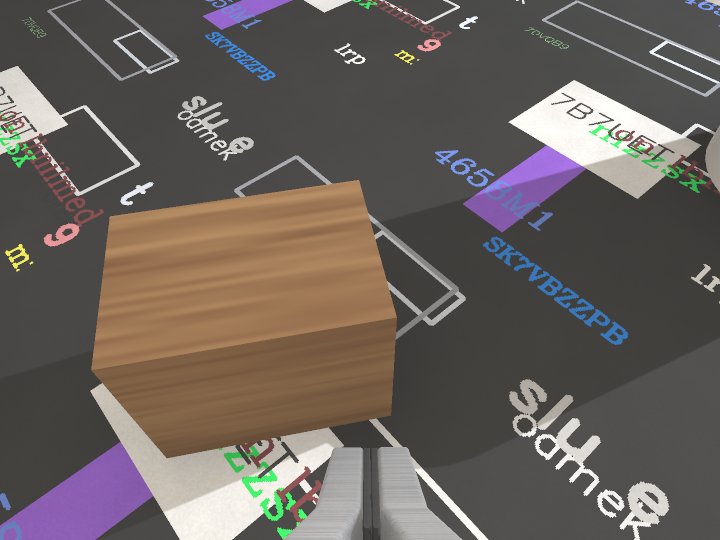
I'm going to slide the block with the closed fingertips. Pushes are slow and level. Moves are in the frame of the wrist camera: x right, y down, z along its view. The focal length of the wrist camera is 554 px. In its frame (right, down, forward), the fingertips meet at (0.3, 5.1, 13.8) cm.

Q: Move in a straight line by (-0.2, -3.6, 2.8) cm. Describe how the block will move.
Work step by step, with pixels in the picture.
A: The push goes from (370, 474) to (361, 320).
In the picture, it goes mostly up.
The center of mass is at (260, 323).
The push's line passes right of the center of mass.
Pushing up, right of the center of mass, turns it counterclockwise.
Answer: It slides, and turns counterclockwise by about 30° (seen from above).

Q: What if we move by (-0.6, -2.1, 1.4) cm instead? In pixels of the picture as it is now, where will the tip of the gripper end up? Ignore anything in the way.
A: (348, 379)

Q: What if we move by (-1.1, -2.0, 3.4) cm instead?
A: (333, 370)

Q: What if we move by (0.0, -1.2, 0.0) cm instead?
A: (370, 425)

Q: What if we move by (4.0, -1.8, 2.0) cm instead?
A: (509, 384)

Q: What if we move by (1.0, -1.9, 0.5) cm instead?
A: (408, 394)

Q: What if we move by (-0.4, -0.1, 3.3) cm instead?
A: (355, 433)
